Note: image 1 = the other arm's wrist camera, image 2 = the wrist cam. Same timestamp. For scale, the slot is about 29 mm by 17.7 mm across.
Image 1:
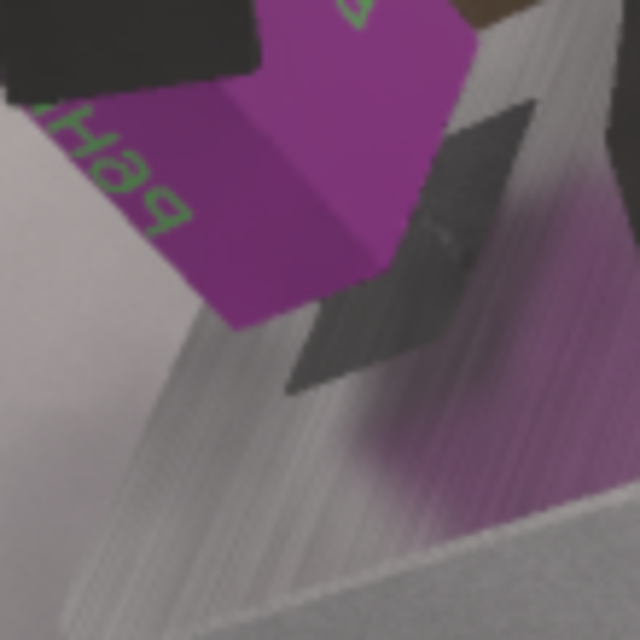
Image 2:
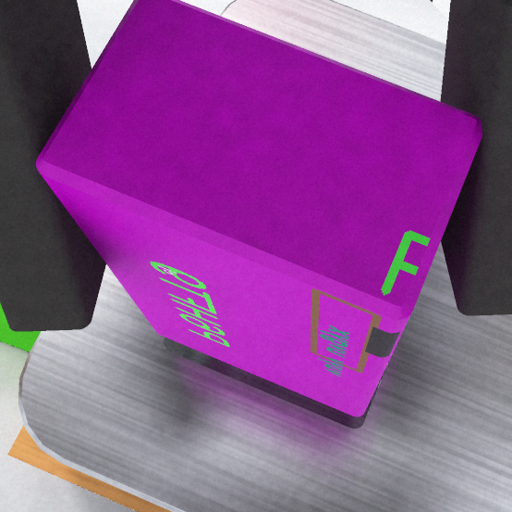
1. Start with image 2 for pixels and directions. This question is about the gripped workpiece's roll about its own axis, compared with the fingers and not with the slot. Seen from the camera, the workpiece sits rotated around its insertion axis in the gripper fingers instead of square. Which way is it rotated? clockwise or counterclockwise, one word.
clockwise
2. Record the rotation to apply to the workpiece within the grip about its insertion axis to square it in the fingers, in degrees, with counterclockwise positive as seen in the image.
+25.1°
